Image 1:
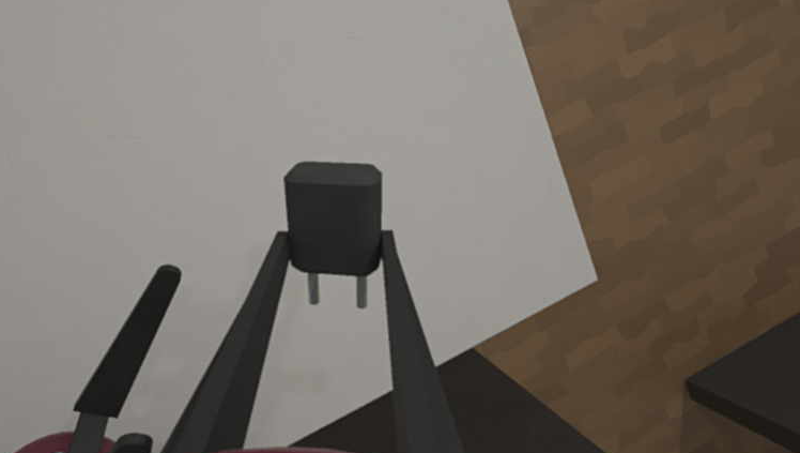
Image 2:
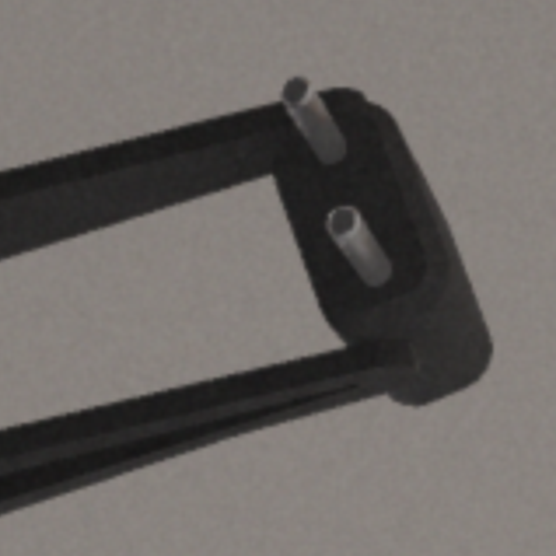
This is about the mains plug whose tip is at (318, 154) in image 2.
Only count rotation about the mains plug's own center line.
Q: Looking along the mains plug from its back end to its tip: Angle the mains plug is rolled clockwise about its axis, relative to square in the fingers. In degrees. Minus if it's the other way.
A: 9
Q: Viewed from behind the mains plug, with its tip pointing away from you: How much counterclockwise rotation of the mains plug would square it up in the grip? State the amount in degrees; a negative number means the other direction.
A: 9
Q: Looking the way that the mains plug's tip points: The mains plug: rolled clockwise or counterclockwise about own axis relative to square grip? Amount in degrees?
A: clockwise, 9°
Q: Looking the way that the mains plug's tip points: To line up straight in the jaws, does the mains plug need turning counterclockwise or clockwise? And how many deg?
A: counterclockwise, 9°
